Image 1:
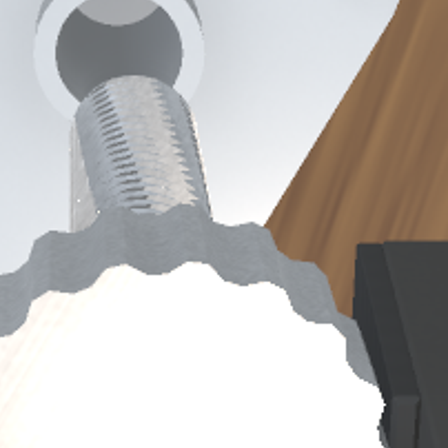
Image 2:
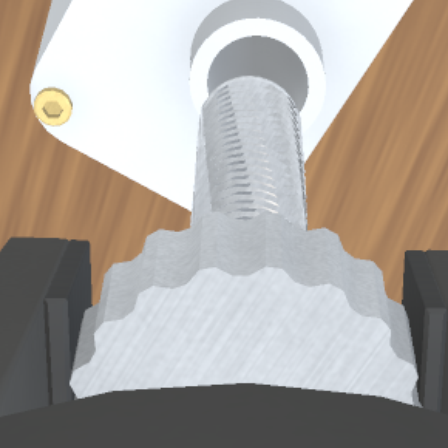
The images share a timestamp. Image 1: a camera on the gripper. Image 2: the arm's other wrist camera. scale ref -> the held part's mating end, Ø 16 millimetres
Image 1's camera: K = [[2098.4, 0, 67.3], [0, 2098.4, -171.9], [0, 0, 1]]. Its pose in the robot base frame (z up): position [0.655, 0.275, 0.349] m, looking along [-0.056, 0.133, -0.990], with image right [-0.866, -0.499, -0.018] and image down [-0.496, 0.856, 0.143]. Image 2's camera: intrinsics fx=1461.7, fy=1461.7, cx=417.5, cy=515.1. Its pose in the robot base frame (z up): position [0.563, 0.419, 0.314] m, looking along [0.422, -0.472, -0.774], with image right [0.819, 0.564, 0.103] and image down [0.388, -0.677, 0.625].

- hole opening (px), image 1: (119,53)
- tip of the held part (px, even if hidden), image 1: (133,133)
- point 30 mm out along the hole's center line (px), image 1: (120,115)
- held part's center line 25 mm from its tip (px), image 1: (140,206)
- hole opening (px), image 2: (258,85)
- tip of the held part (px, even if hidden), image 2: (250,123)
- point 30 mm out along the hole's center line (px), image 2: (261,162)
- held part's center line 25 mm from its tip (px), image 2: (250,188)
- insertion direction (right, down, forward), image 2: [-0.10, -0.62, 0.77]
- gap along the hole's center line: 24.4 mm
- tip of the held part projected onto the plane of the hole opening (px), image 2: (248,62)
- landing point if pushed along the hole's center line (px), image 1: (130,81)
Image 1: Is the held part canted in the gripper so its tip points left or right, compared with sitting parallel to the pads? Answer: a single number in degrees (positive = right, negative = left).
0
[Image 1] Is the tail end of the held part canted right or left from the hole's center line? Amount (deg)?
1° right
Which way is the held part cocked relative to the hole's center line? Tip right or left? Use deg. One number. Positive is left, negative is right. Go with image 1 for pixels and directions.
1
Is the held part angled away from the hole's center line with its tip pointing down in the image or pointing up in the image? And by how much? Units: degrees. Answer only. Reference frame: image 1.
2° up
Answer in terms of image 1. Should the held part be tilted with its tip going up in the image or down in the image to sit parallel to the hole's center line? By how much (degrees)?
2° down
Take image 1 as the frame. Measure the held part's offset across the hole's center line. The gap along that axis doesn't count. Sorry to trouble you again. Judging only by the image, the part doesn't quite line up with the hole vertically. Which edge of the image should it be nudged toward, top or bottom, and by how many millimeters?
Top, 3.9 mm
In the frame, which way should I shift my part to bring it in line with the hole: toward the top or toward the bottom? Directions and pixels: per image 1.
top
